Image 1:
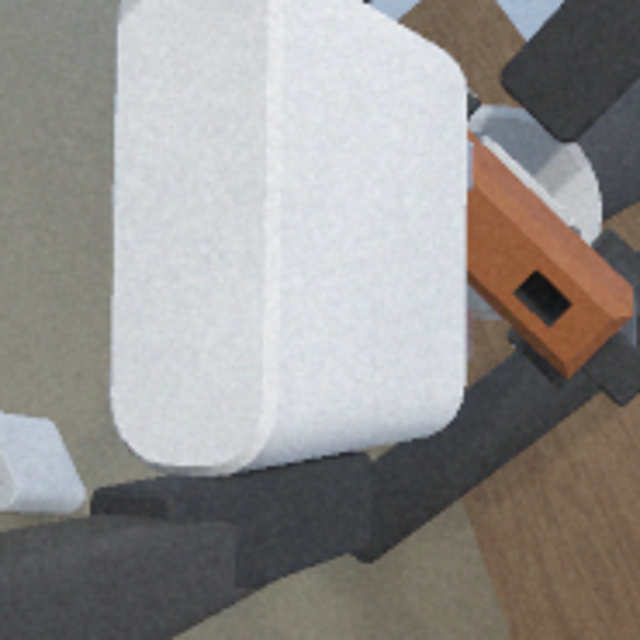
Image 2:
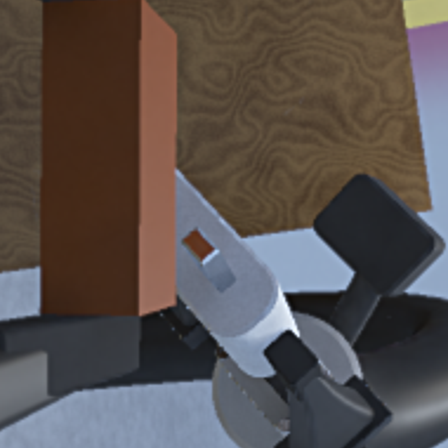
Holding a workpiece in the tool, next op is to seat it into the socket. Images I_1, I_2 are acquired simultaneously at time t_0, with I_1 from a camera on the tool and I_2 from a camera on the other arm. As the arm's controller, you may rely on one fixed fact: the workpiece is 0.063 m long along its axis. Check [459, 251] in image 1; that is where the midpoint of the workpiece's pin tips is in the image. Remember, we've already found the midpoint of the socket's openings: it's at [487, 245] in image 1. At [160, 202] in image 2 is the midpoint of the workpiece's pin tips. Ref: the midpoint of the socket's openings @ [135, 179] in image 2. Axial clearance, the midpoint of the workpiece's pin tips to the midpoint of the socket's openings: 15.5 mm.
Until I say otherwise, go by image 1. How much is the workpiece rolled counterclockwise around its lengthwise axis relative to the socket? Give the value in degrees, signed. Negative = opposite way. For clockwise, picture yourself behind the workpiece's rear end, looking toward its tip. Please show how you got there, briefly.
Across its tip, its midline runs from [458, 359] to [460, 144]
Matched to the socket, that would run from [529, 329] to [392, 176]
So it's rolled about 44° clockwise
So: -44
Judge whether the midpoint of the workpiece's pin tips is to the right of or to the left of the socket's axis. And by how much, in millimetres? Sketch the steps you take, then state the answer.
Tip at [459, 251], socket at [487, 245]
Gap along the axis ≈ 15.5 mm
Pushed straight in, it lands at [473, 232]
Its miss has a component of 14.0 px left
Scale that way ≈ 6.88 px/mm
Offset = 14.0 / 6.88 = 2.0 mm
So: 2.0 mm left
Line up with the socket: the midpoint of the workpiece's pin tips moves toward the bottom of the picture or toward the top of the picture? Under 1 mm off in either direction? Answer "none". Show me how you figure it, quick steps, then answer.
Tip at [459, 251], socket at [487, 245]
Gap along the axis ≈ 15.5 mm
Pushed straight in, it lands at [473, 232]
Its miss has a component of 12.7 px toward the top of the picture
Scale that way ≈ 6.87 px/mm
Offset = 12.7 / 6.87 = 1.8 mm
So: down
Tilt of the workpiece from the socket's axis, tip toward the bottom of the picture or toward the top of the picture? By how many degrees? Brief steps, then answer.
Tip at [459, 251]
50 mm back along its center line: [268, 214]
If it were straight, that would be at [386, 346]
The difference has a component of 122.2 px toward the top of the picture
At about 10.63 px/mm, that's 122.2 / 10.63 = 11.5 mm
Its rear end leans asin(11.5 / 50) = 13° that way, so its tip points toward the bottom of the picture
So: 13° down
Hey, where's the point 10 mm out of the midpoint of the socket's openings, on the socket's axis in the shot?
[479, 258]
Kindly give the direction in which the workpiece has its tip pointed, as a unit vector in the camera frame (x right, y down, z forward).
[0.37, 0.04, 0.93]
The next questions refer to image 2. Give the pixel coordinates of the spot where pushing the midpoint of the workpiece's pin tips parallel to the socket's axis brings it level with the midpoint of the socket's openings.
[135, 197]
